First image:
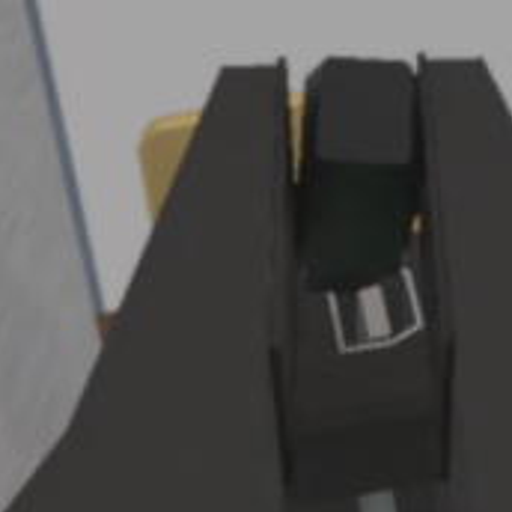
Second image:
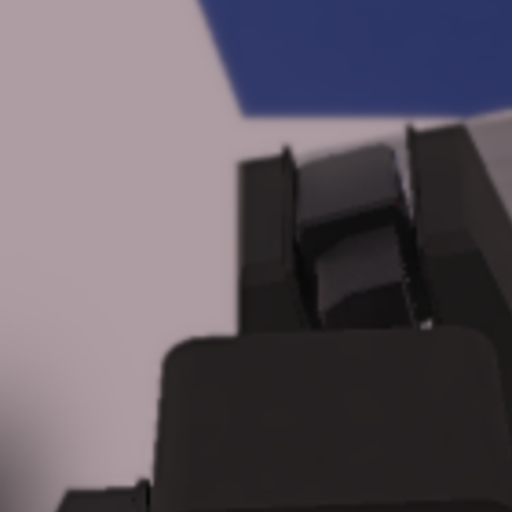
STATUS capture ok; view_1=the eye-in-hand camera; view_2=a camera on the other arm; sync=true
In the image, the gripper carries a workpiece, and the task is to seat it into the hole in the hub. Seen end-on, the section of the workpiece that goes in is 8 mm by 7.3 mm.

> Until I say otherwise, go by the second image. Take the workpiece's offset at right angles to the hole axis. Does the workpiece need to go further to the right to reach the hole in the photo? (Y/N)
N
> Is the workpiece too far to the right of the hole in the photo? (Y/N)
Y
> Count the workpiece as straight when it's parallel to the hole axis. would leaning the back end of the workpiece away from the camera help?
no
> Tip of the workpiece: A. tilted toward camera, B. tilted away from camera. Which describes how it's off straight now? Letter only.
A
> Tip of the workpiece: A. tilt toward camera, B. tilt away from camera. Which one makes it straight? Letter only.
B
